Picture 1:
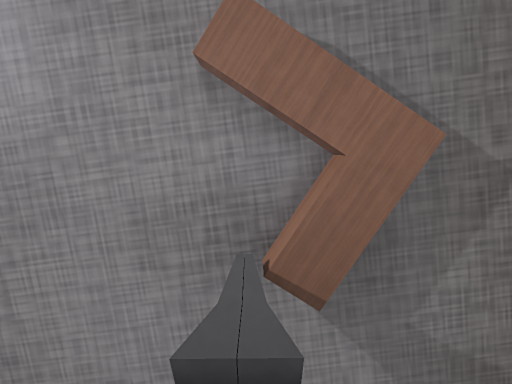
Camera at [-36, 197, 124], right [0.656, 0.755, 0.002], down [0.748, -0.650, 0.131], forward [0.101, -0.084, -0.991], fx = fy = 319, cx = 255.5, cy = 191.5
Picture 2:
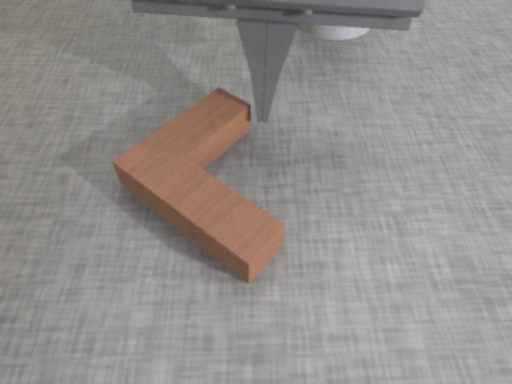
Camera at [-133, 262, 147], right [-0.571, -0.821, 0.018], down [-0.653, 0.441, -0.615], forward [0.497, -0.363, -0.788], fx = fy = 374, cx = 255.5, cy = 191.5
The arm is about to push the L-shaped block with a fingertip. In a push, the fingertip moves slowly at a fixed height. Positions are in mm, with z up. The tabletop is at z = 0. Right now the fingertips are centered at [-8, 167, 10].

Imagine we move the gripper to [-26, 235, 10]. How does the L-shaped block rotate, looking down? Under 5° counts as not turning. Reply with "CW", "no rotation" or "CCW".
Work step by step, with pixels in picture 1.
The push goes from [245, 261] to [357, 97].
In picture 1, it goes mostly up.
The center of mass is at [320, 149].
The push's line passes through the center of mass.
Pushing up, through the center of mass, slides it with almost no turn.
Answer: no rotation

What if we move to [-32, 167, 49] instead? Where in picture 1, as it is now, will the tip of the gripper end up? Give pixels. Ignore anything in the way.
[173, 245]

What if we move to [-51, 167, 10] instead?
[164, 172]
